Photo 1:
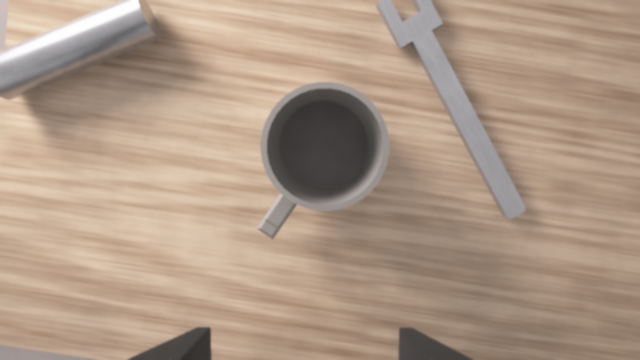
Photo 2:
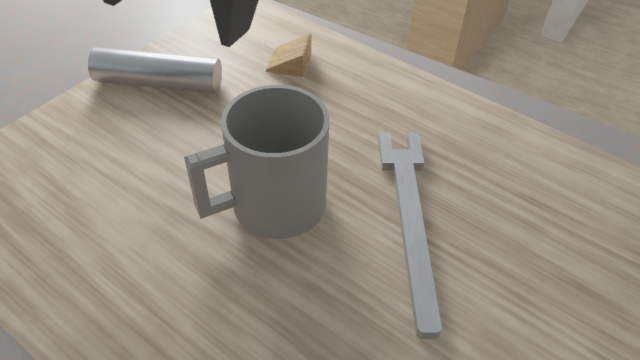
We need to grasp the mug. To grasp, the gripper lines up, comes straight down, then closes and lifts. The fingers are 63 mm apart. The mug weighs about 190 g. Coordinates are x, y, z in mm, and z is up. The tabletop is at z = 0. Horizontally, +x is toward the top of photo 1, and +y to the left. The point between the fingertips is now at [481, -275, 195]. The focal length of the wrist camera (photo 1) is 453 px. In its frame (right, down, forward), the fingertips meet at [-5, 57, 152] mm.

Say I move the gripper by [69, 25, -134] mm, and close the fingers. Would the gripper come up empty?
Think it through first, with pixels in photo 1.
Open fingertips: [219, 141] and [321, 142]
Their height above the table: 61 mm
Way in: clear.
The fingers overlap it by 25 mm from their tips.
Width at the pads: 6 mm
Once gripped, the pads press on it about 15° from head-on.
Weight: about 190 g
Center of mass: [318, 153], 31 mm horizontally from the middle of where it's gripped
The pads can hold that.
Answer: No
